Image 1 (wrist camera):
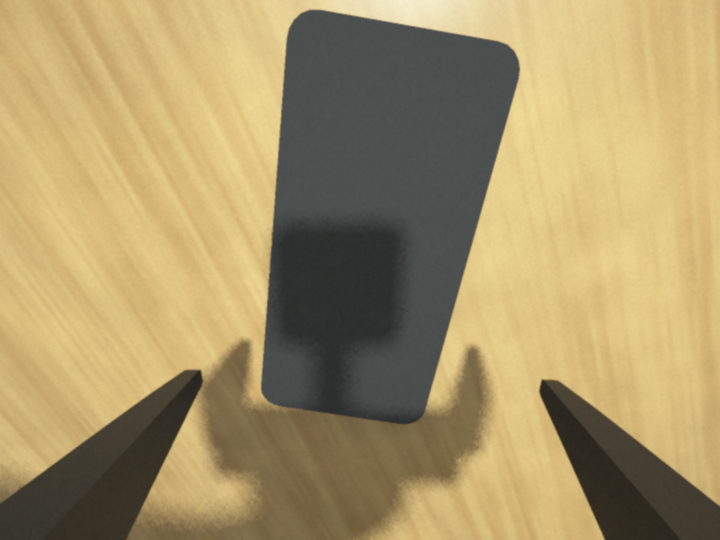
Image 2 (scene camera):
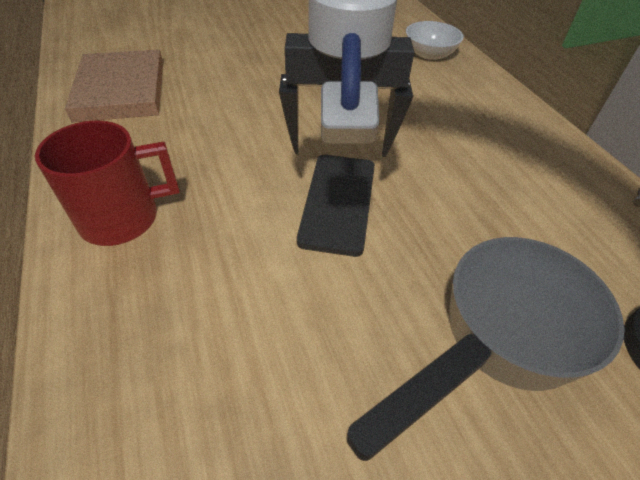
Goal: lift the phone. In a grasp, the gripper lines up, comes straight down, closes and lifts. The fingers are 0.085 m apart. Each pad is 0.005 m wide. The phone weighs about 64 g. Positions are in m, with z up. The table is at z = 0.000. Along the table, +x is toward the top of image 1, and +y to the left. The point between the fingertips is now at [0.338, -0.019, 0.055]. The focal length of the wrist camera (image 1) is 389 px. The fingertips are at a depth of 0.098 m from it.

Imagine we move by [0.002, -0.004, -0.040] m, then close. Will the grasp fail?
Yes

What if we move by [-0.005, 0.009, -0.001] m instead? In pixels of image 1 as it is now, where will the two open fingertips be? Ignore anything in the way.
[170, 389] and [498, 399]

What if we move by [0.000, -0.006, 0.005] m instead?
[217, 389] and [574, 400]

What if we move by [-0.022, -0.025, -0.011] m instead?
[309, 414] and [596, 423]

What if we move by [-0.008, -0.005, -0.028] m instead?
[256, 342] and [518, 349]
